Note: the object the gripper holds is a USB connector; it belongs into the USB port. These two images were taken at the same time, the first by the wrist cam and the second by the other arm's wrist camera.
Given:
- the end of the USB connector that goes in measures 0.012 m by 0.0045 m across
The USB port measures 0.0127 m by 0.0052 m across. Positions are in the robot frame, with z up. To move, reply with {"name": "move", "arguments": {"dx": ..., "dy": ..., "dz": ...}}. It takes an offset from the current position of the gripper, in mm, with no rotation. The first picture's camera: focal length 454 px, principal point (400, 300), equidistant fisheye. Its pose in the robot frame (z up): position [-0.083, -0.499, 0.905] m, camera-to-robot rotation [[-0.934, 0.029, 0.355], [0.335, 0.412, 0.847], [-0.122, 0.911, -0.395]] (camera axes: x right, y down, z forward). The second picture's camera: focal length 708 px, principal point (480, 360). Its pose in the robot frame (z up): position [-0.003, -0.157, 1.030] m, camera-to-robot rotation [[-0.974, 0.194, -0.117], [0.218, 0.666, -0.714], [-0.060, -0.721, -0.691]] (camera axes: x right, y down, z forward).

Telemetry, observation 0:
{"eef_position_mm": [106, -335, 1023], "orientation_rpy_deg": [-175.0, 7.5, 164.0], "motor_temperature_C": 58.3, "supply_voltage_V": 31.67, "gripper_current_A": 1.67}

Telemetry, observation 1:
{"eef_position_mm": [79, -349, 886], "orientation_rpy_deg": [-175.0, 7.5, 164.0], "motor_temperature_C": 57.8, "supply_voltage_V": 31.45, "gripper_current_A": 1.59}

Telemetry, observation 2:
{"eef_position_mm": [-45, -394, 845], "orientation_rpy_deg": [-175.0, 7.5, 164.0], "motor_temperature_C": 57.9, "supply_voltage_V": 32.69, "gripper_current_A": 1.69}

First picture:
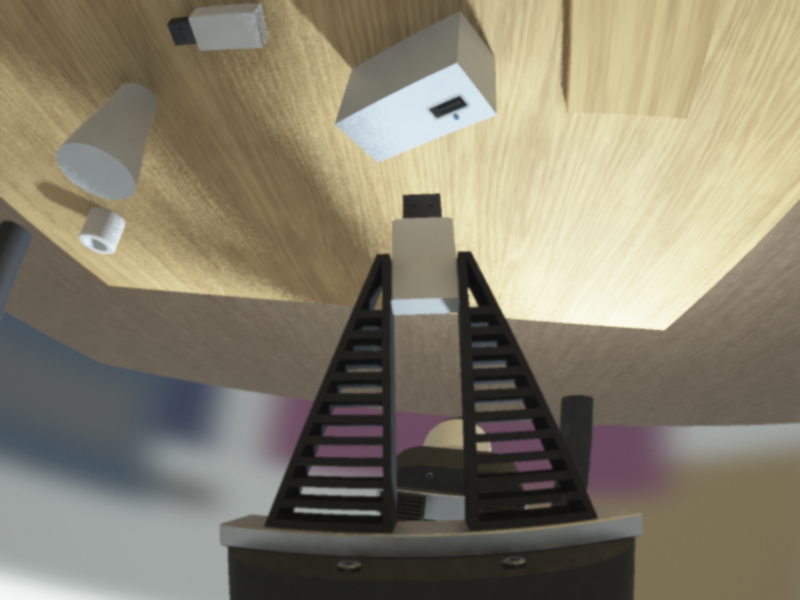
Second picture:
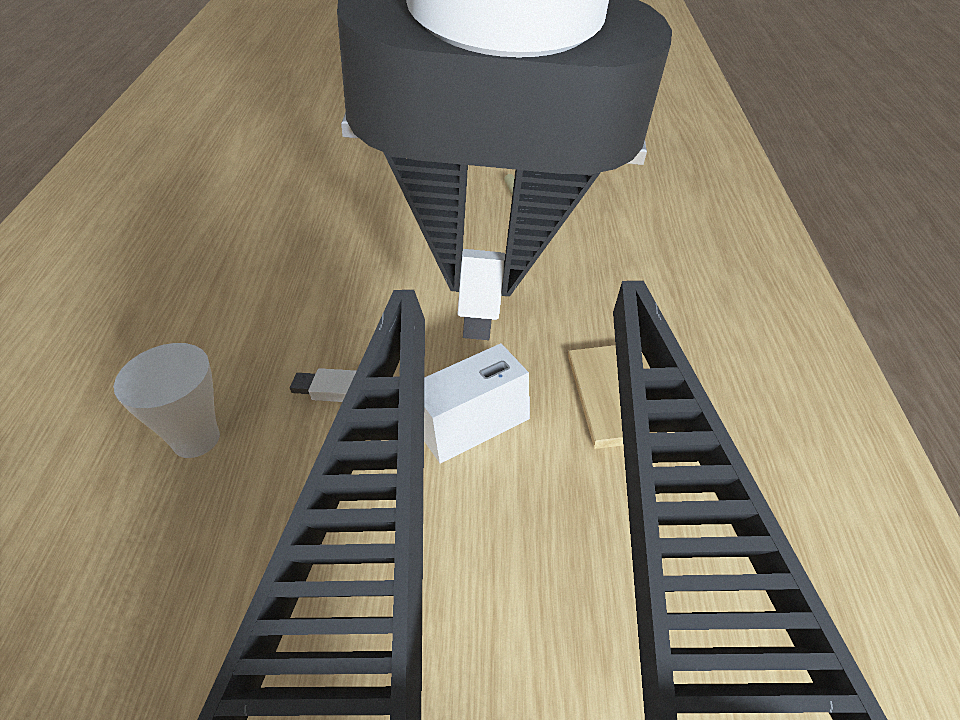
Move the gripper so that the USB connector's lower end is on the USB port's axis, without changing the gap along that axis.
{"name": "move", "arguments": {"dx": -9, "dy": -9, "dz": 0}}
